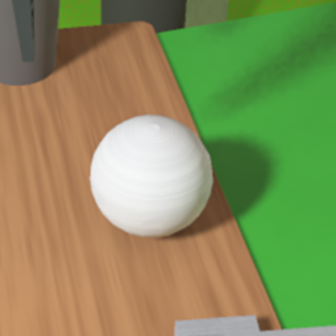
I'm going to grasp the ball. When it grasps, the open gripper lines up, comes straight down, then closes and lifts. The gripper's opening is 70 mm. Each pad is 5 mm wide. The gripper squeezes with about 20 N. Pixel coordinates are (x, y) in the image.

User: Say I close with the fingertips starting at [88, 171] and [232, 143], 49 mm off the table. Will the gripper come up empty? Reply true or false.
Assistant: true
